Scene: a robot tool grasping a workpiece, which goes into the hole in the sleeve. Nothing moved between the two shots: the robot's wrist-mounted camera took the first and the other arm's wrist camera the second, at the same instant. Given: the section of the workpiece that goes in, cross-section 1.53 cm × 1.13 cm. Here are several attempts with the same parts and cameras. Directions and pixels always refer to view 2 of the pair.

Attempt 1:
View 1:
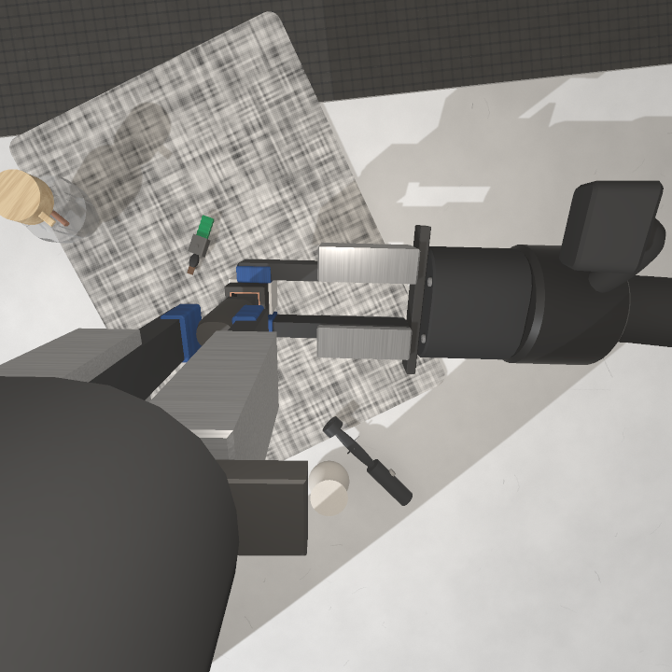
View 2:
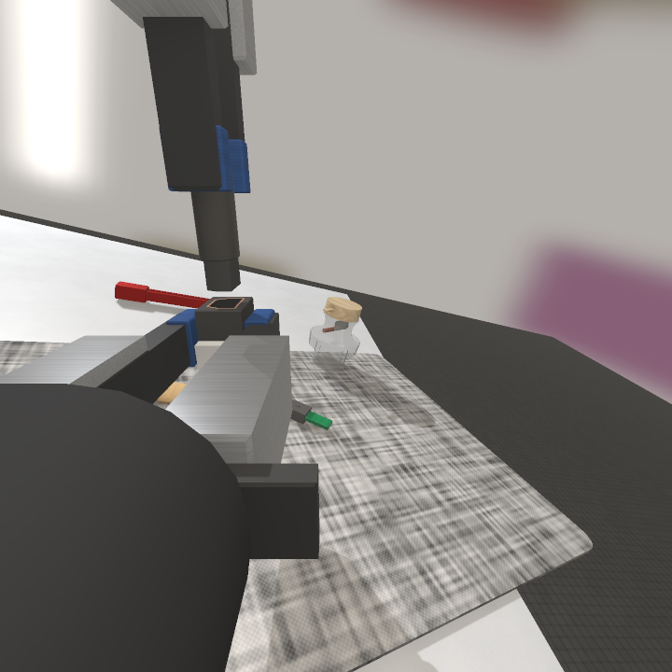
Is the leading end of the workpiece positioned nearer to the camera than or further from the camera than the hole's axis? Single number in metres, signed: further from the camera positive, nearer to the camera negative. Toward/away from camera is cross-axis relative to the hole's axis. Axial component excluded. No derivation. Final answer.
0.0000
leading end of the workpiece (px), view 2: (223, 287)
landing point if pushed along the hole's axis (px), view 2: (225, 303)

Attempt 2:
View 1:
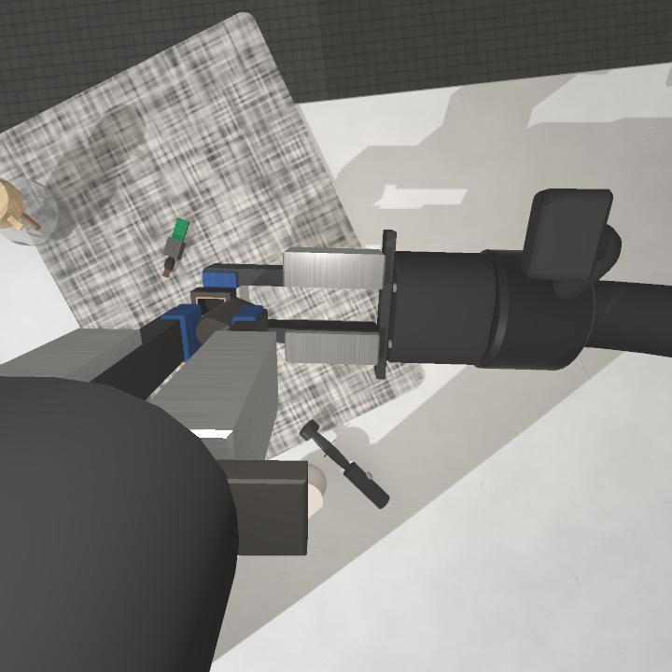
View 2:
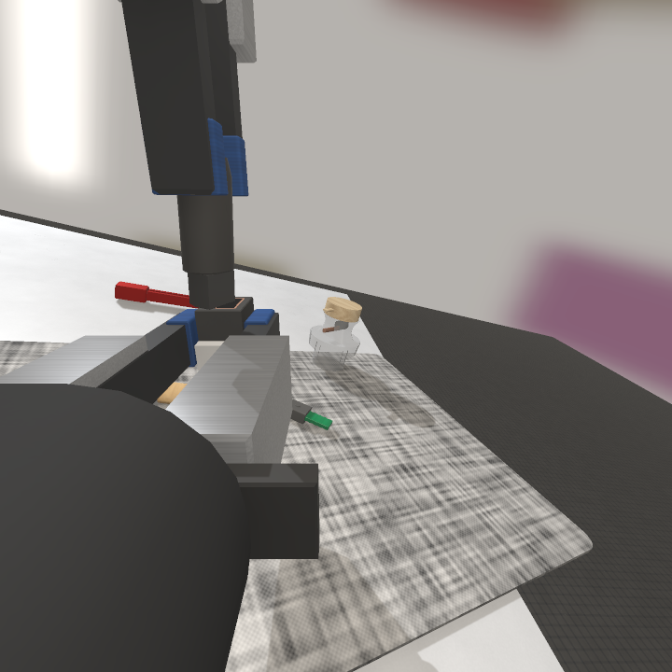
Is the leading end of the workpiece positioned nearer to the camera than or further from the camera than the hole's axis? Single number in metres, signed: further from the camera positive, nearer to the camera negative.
-0.0201
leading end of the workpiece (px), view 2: (211, 303)
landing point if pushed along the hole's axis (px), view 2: (212, 317)

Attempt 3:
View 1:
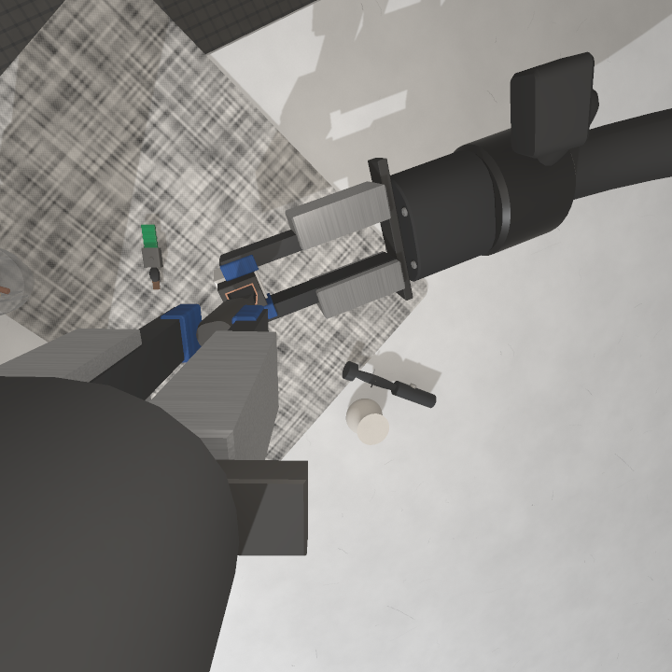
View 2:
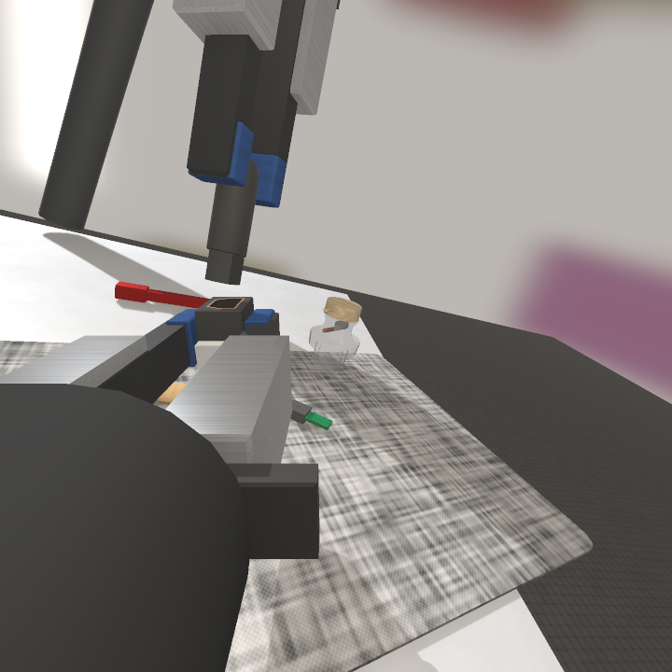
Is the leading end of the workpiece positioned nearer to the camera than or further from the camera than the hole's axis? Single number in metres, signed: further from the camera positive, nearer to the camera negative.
0.0019
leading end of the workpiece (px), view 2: (222, 282)
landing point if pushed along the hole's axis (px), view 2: (224, 302)
